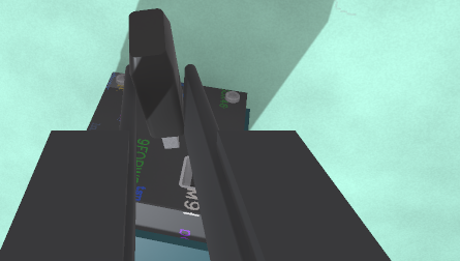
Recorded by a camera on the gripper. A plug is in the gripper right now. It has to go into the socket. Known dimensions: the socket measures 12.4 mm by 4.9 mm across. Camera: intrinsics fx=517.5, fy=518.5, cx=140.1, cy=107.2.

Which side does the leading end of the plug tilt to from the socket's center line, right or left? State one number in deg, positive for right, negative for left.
8
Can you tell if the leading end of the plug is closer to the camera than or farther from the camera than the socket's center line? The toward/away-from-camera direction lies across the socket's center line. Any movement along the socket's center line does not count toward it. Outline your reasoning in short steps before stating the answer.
Leading end at (171, 130), socket at (191, 172)
Gap along the axis ≈ 13.0 mm
Pushed straight in, it lands at (168, 160)
Its miss has a component of 8.4 px farther from the camera
Scale that way ≈ 2.22 px/mm
Offset = 8.4 / 2.22 = 3.8 mm
So: farther
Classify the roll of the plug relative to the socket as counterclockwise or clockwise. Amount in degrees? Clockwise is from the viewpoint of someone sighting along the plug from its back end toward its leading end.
counterclockwise, 12°
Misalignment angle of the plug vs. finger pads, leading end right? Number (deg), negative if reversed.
9
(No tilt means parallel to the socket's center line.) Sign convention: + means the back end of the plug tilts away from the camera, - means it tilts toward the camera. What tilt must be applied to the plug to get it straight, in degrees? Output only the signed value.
+23
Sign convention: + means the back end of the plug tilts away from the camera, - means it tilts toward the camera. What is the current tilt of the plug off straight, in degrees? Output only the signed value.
-23
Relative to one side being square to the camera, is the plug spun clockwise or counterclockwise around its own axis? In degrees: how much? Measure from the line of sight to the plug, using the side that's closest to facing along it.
clockwise, 9°
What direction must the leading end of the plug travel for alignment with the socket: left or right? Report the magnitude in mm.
right, 8.0 mm
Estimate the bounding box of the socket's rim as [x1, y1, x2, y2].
[181, 157, 201, 187]
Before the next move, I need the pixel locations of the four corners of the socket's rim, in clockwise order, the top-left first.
(187, 157), (201, 160), (197, 187), (181, 185)
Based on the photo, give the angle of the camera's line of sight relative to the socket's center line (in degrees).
44°
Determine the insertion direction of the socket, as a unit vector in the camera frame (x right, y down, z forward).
[-0.04, 0.77, 0.63]
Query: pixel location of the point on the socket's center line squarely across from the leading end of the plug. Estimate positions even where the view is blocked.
(196, 142)
